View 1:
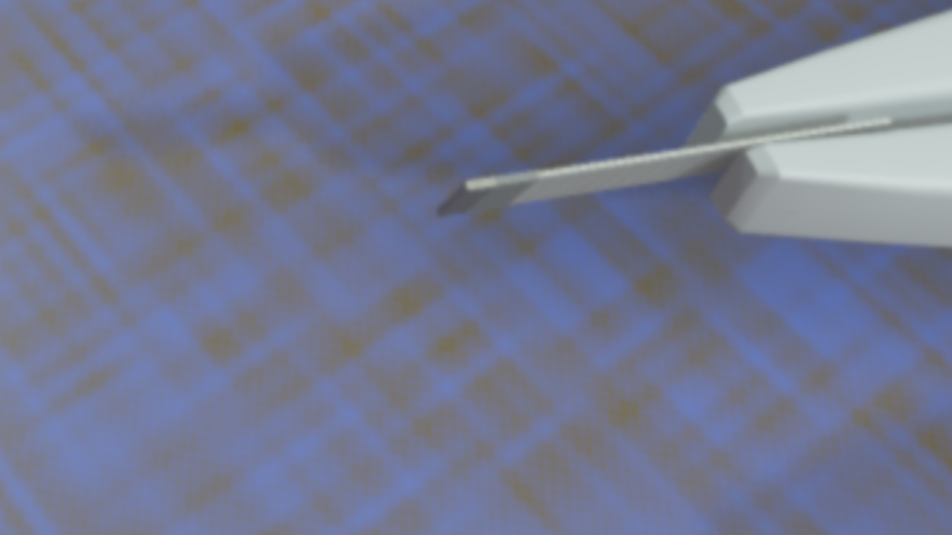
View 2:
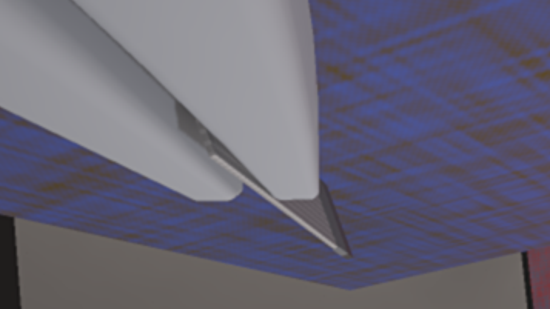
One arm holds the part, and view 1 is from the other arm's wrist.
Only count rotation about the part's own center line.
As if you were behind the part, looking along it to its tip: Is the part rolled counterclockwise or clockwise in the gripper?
counterclockwise

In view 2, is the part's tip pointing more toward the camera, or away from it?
away

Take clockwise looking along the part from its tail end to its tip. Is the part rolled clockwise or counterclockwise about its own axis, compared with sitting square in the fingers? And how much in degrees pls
counterclockwise, 18°
